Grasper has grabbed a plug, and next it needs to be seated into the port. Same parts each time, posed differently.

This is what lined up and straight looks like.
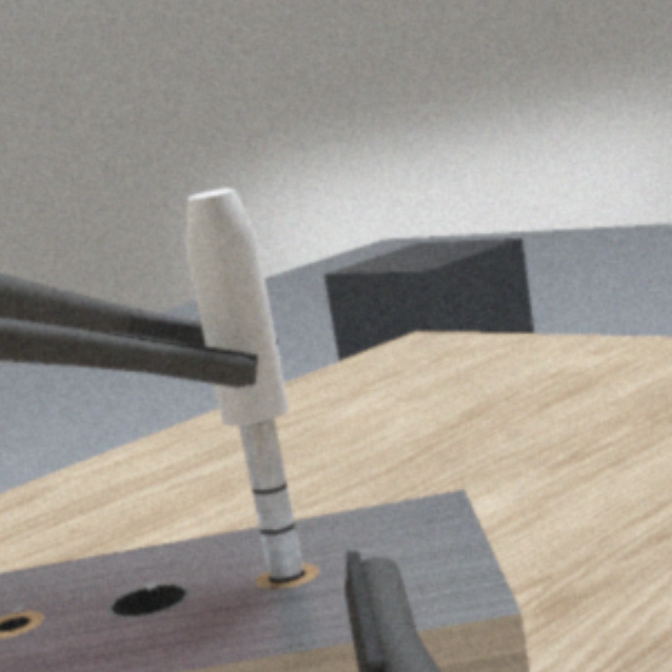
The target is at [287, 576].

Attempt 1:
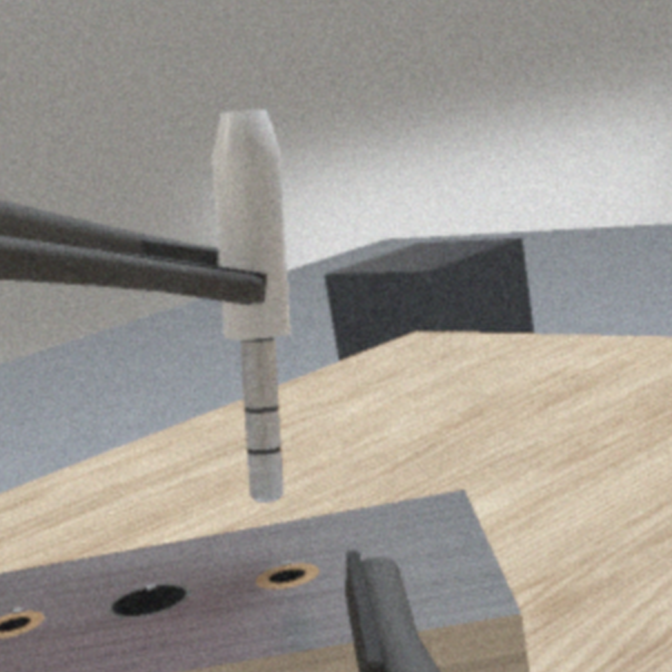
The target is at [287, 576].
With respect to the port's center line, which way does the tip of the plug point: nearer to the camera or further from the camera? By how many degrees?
4.4° nearer
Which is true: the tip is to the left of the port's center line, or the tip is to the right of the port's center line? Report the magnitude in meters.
0.0009 m left
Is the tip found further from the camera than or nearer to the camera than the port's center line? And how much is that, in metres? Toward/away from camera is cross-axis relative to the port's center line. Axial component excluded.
0.0090 m further
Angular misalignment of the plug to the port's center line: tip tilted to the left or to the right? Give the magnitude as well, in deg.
7.7° left

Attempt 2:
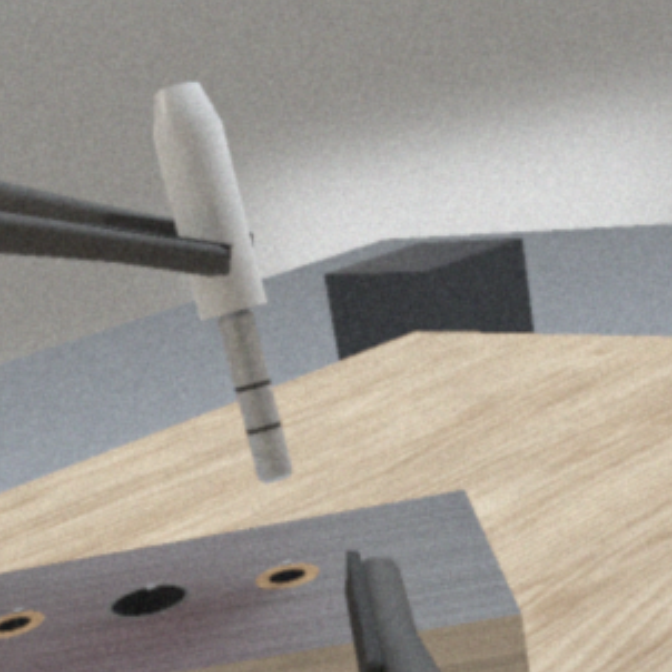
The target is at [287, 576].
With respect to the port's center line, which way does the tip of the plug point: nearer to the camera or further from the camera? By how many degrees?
9.7° nearer
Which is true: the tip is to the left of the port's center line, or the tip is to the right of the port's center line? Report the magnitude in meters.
0.0015 m right
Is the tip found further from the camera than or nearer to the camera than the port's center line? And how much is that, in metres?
0.0003 m nearer
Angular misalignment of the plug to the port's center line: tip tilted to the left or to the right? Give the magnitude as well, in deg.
3.3° right

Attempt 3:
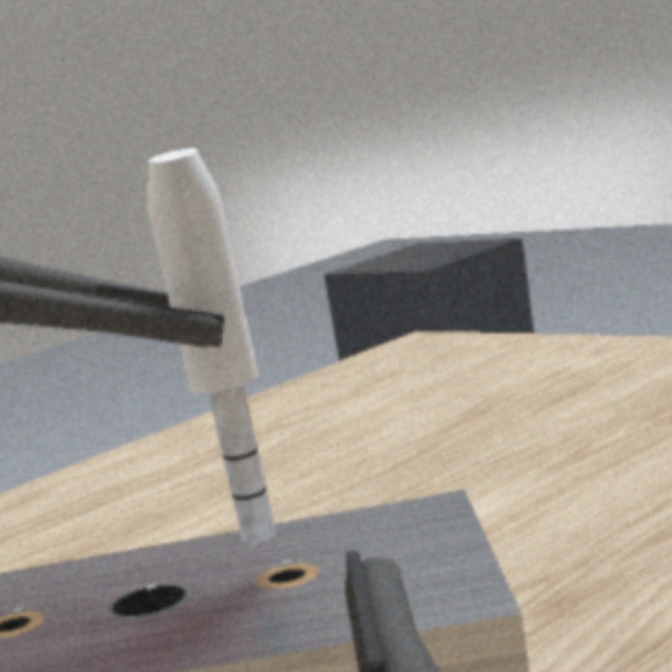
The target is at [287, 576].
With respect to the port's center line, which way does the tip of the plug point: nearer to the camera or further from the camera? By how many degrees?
4.7° further
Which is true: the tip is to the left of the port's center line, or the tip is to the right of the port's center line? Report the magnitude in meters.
0.0035 m left
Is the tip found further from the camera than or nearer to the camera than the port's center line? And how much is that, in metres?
0.0008 m further
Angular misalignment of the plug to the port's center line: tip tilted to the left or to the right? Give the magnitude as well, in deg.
1.2° right

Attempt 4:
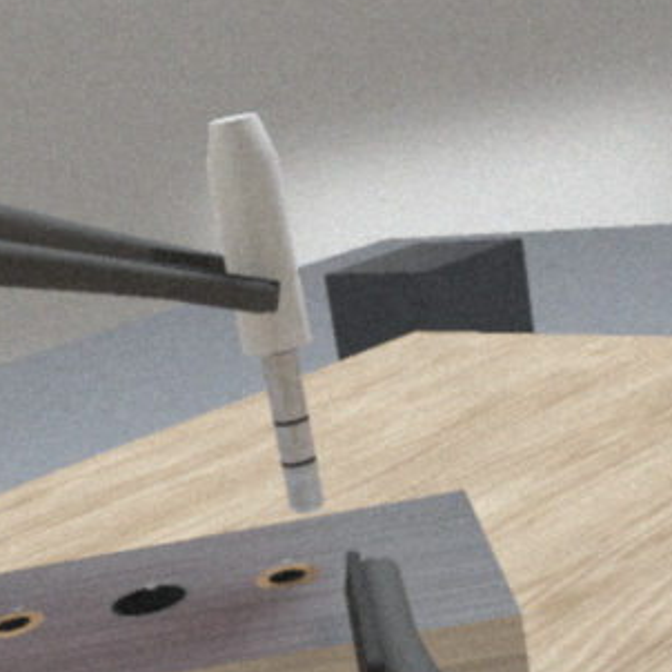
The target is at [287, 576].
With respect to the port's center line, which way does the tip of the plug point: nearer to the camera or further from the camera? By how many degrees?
0.6° further
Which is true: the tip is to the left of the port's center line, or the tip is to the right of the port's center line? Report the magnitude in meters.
0.0060 m right
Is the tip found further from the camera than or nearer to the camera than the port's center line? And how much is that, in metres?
0.0020 m further
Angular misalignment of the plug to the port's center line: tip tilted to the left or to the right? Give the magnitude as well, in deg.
0.1° right

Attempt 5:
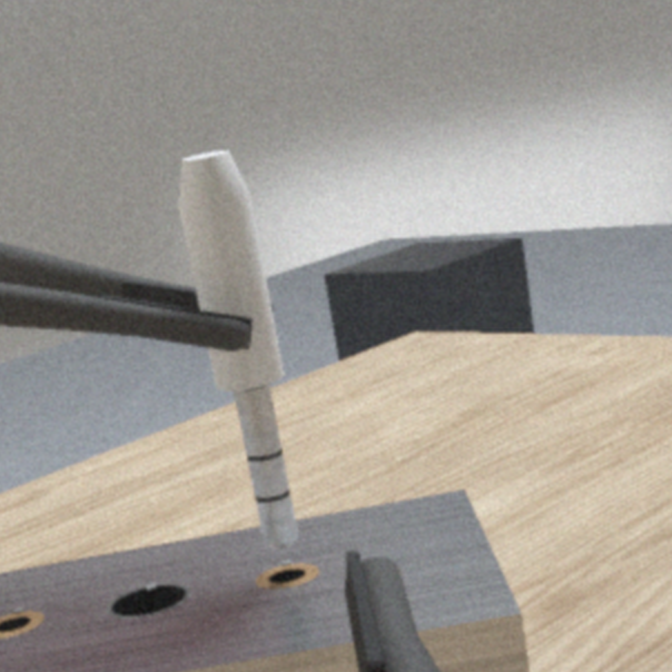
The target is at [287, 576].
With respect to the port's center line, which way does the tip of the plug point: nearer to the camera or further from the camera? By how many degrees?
0.0°
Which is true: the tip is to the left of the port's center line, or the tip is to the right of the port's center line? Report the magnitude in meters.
0.0003 m right
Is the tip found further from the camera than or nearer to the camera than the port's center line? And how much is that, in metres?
0.0000 m
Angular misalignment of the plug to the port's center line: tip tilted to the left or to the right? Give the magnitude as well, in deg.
0.0°

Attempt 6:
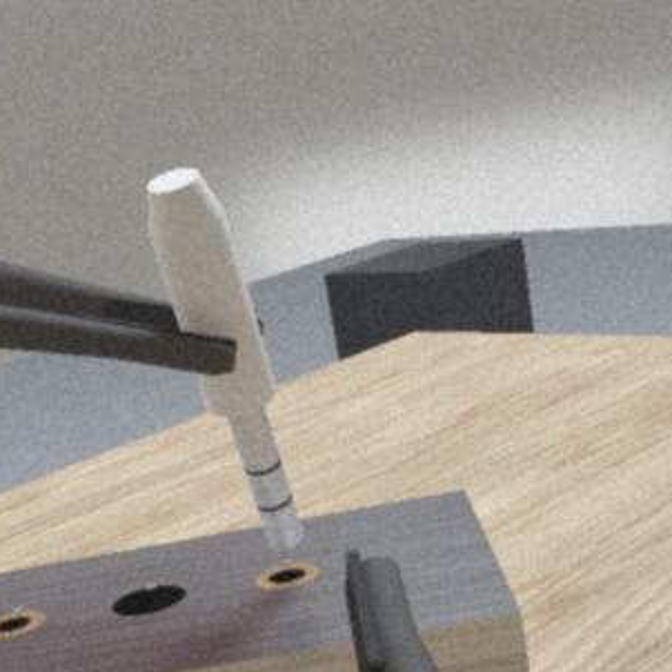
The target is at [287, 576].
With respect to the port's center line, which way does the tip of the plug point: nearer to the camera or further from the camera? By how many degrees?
16.1° further
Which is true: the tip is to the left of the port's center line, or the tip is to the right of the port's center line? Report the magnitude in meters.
0.0012 m right
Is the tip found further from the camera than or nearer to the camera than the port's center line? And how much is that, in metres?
0.0041 m nearer
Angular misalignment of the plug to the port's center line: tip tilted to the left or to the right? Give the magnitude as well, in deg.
5.3° right
